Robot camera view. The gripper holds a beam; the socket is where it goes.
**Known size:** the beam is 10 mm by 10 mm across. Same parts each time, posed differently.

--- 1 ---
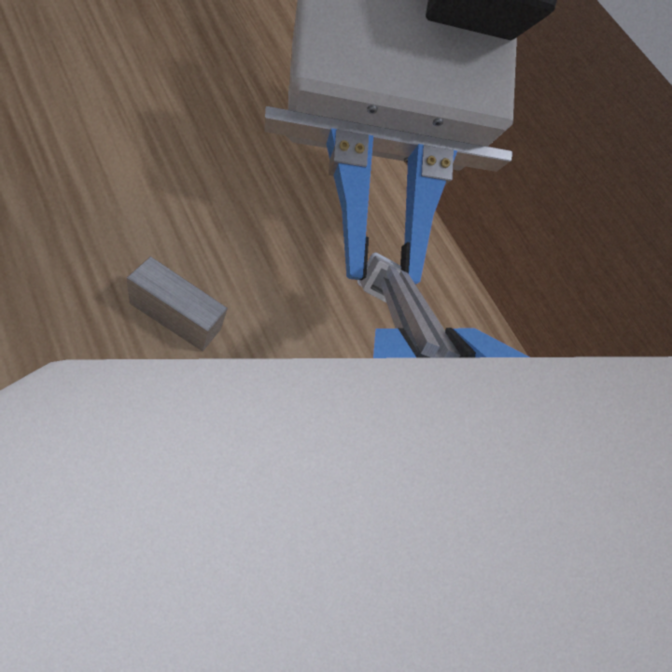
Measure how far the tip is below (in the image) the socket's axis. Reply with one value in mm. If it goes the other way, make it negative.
-3
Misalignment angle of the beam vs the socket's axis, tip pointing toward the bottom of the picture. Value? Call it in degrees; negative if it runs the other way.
-4.2
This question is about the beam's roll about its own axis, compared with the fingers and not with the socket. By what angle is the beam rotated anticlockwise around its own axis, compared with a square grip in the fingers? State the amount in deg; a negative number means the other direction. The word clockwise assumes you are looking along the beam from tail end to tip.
-22.1
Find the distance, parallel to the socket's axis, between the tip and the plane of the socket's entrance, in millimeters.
Can't tell exactly from nearly end-on: about 0 to 13 mm. A side view would help.

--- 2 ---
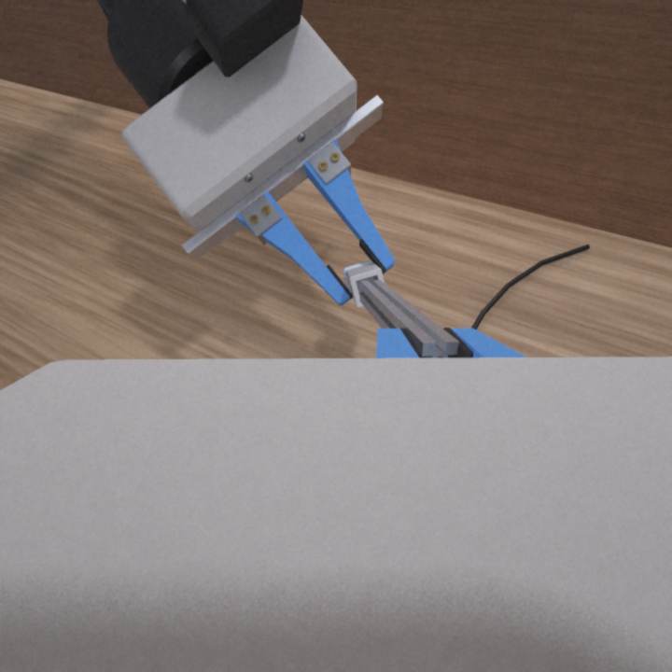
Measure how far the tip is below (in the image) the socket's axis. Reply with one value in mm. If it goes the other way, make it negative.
-1
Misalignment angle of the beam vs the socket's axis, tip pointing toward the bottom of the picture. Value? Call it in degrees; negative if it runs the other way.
0.0
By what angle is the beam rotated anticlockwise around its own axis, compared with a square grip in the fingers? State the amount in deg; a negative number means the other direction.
0.0
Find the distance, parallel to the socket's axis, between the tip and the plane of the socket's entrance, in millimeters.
Can't tell exactly from nearly end-on: about 0 to 20 mm. A side view would help.

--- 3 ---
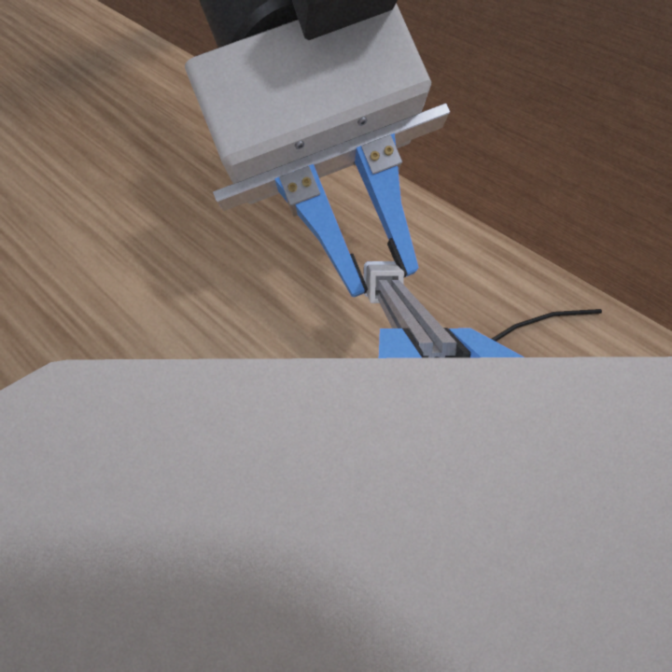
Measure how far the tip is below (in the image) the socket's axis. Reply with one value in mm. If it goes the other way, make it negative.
0
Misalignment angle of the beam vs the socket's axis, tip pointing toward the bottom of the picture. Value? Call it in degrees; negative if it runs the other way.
0.0
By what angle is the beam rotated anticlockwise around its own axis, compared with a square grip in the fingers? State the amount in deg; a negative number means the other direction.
0.0
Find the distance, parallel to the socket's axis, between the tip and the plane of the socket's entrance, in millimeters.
Can't tell exactly from nearly end-on: about 0 to 17 mm. A side view would help.

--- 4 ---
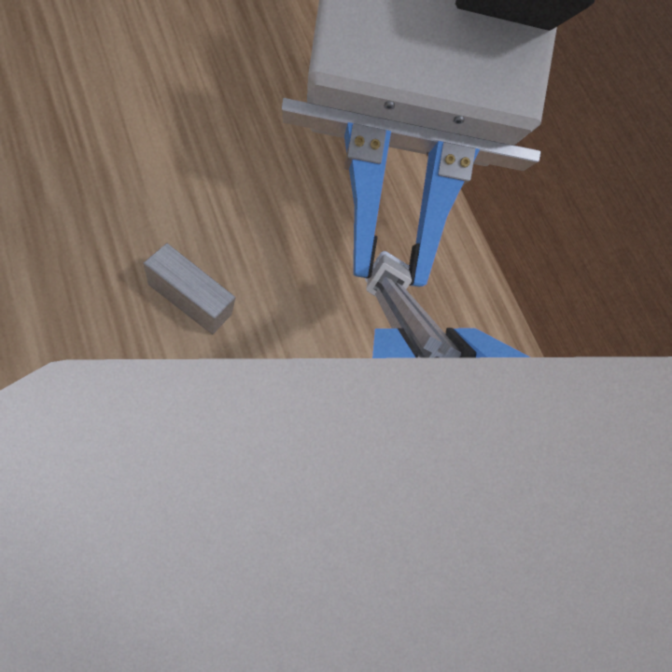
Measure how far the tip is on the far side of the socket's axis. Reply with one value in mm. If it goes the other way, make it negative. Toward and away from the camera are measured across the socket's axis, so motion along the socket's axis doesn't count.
1
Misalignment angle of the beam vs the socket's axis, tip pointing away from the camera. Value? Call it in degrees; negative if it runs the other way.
3.6
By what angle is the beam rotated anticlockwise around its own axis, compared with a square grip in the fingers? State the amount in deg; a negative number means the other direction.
-27.8
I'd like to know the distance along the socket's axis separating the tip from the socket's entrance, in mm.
3 mm
